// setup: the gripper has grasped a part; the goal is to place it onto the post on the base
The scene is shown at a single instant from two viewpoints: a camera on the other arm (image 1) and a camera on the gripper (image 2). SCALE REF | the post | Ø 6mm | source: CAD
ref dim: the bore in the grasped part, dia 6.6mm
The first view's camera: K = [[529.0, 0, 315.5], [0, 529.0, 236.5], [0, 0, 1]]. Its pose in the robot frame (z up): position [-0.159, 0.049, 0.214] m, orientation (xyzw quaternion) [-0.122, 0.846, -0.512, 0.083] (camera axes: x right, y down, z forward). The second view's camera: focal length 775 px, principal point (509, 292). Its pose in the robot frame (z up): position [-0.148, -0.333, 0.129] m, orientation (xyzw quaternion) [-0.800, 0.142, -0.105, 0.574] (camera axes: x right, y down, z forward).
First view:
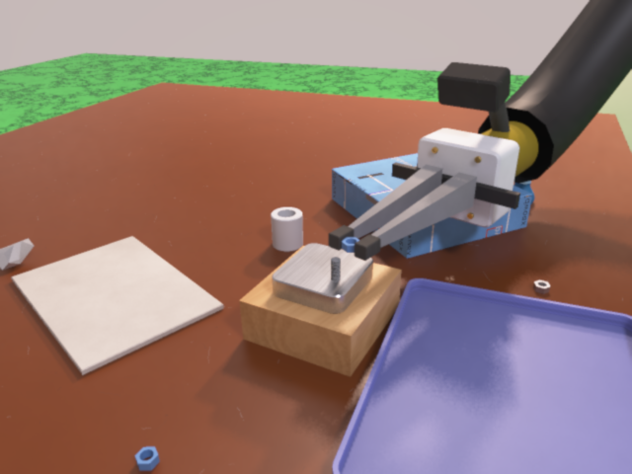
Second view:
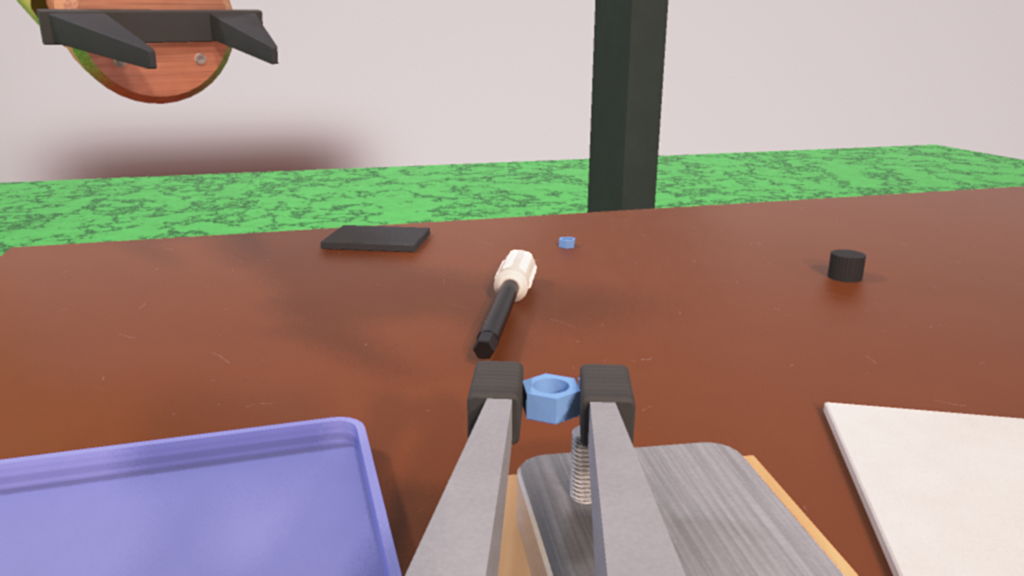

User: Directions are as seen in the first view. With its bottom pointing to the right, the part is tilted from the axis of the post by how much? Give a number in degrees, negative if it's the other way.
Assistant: 1

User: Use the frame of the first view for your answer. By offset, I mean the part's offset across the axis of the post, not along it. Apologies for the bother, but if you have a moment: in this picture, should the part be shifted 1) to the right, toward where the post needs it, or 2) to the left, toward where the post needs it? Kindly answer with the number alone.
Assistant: 2
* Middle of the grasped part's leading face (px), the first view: (351, 248)
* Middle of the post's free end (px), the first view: (335, 259)
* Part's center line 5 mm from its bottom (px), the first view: (351, 241)
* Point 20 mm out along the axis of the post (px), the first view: (335, 229)
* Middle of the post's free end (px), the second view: (587, 431)
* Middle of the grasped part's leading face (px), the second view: (550, 411)
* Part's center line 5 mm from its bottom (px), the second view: (551, 386)
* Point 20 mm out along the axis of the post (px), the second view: (591, 334)
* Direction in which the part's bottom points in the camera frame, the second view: [0.00, 0.95, 0.30]
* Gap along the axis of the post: 7.0 mm
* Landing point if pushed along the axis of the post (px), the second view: (549, 445)
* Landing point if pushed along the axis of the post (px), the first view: (351, 259)
